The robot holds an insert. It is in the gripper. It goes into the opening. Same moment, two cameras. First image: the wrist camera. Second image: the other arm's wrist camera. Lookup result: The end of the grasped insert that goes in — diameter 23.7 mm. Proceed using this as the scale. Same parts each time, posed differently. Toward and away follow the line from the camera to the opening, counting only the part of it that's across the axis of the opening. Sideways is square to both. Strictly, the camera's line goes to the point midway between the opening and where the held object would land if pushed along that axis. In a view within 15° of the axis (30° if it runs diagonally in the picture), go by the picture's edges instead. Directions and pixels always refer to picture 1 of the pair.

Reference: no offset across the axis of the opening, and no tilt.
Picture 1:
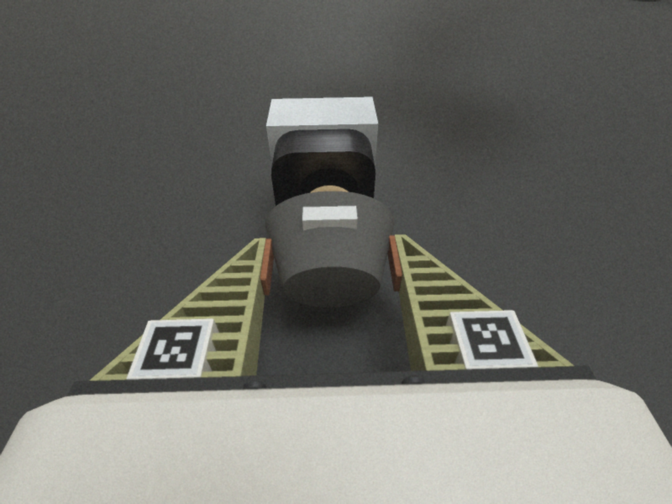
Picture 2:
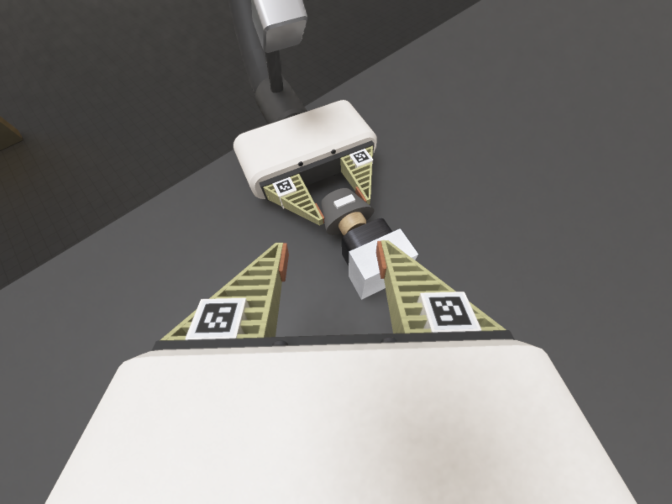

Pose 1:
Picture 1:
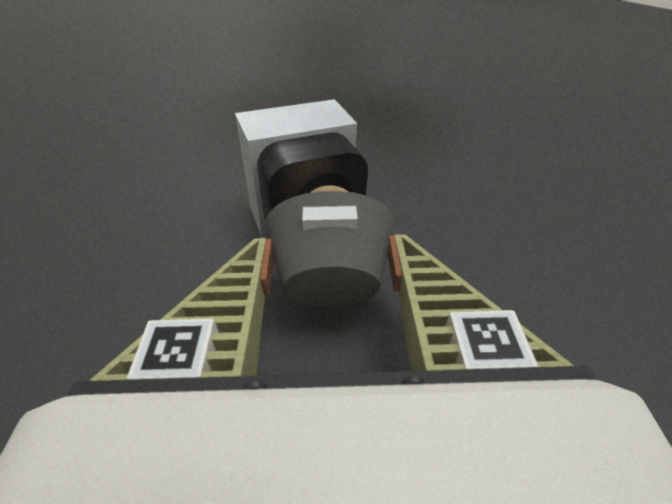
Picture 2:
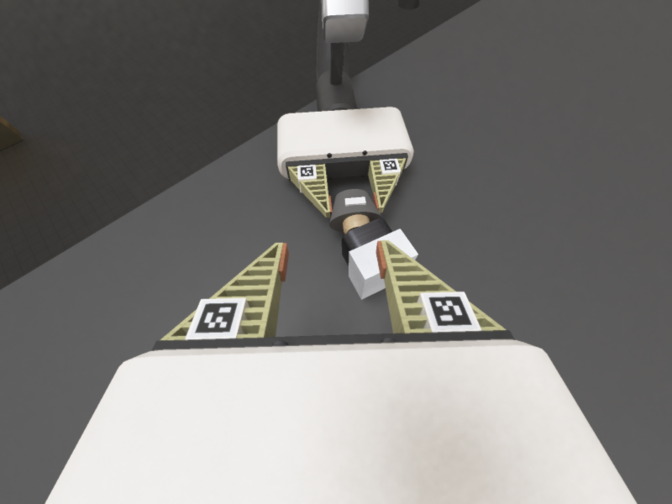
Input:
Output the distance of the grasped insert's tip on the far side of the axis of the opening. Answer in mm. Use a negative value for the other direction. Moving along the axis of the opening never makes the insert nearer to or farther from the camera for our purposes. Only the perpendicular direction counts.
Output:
0

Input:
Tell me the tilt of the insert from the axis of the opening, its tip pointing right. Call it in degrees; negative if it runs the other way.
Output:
+18

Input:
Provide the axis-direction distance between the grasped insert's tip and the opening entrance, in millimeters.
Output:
5 mm

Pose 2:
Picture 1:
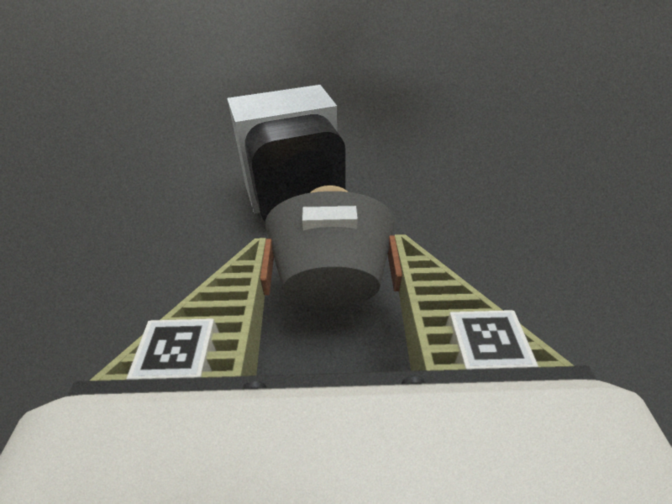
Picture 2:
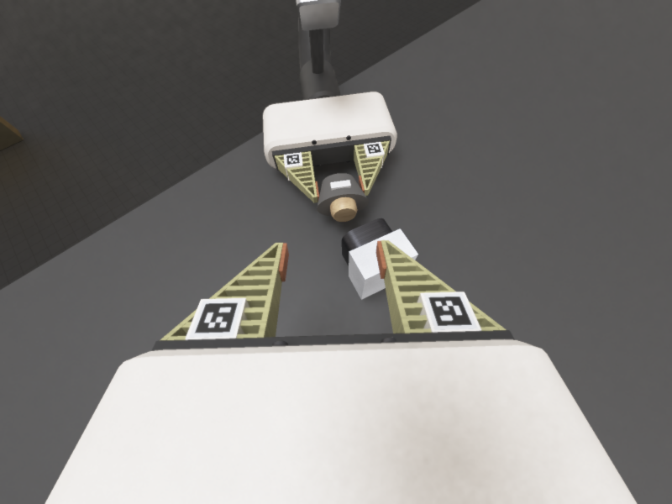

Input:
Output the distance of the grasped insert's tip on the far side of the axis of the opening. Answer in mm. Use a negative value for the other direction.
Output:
-1

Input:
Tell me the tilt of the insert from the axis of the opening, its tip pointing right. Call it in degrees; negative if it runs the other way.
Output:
+16

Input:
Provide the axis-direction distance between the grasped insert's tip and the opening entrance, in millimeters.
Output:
26 mm

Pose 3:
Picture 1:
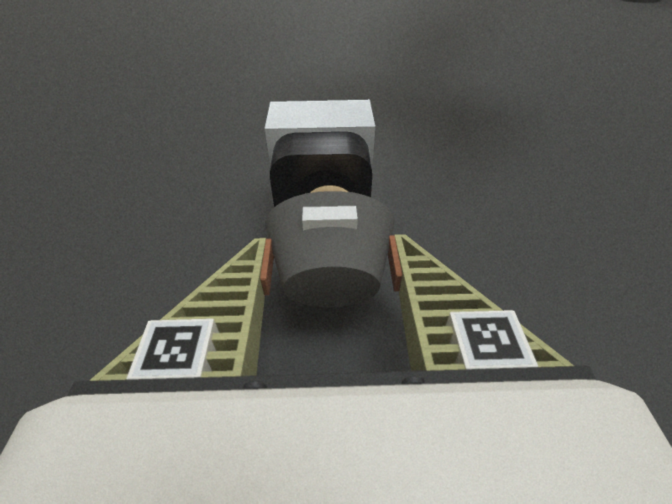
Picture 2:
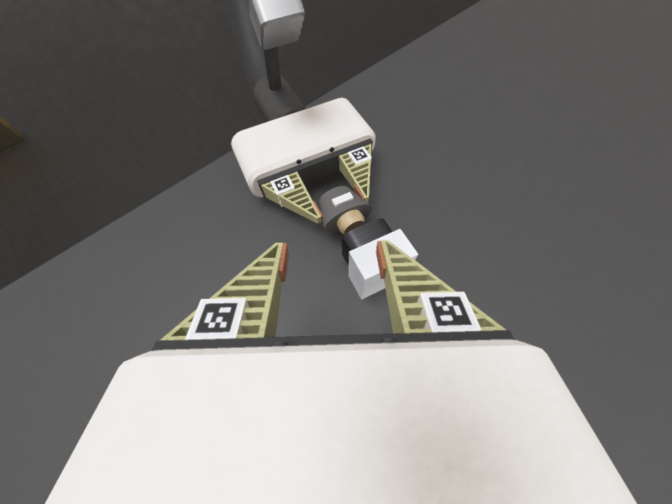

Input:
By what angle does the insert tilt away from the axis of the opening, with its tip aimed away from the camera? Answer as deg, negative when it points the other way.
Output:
0

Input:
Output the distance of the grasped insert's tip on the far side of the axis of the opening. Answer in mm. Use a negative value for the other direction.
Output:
-2

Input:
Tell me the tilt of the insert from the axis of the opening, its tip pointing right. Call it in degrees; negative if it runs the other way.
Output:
0

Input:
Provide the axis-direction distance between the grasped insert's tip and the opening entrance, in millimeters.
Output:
10 mm

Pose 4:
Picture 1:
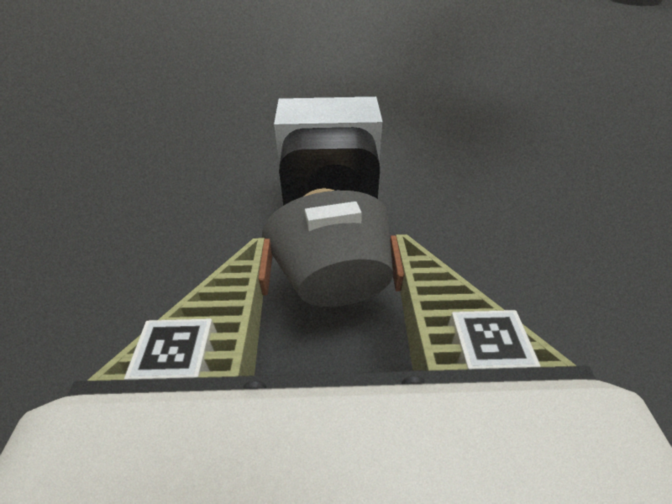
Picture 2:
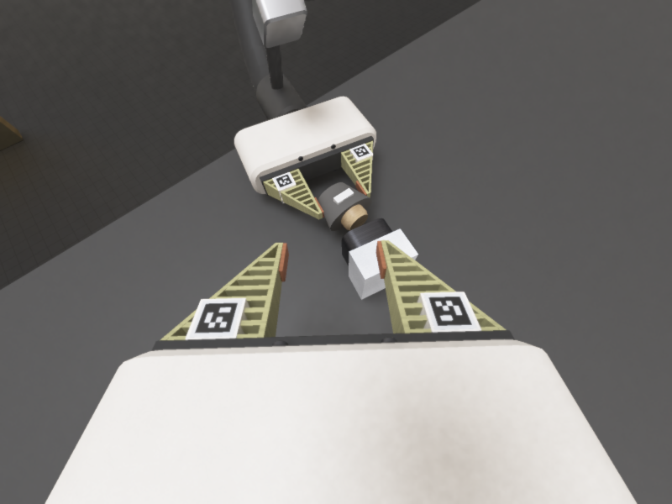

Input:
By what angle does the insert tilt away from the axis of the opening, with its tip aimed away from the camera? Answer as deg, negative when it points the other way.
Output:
+4

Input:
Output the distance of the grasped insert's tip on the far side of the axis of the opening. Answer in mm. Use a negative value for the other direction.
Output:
0

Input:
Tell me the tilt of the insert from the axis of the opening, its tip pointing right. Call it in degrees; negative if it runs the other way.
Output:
-11

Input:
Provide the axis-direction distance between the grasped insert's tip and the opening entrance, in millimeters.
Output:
14 mm

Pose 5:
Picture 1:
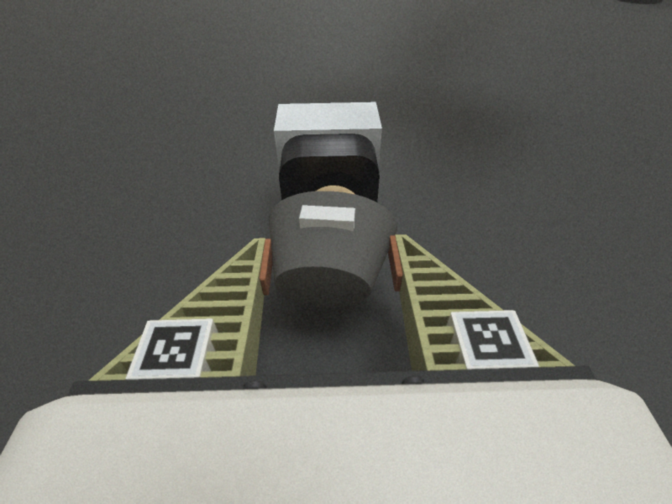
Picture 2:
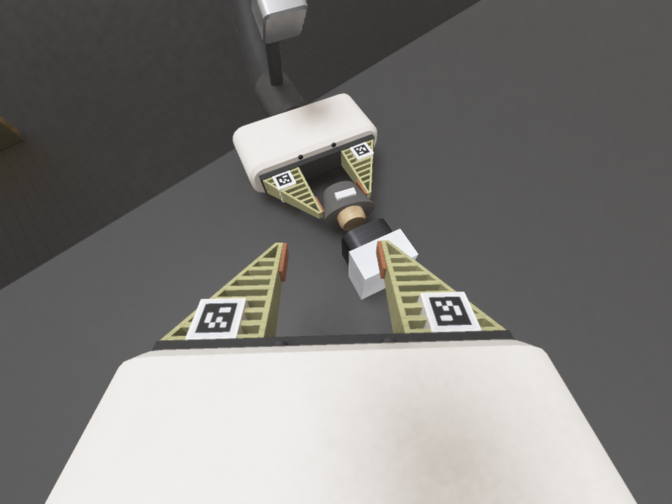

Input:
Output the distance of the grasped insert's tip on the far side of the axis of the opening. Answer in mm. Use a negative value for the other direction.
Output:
-4

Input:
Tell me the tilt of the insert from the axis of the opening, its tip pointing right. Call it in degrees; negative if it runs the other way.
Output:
+7

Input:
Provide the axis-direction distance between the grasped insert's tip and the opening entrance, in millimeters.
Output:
12 mm
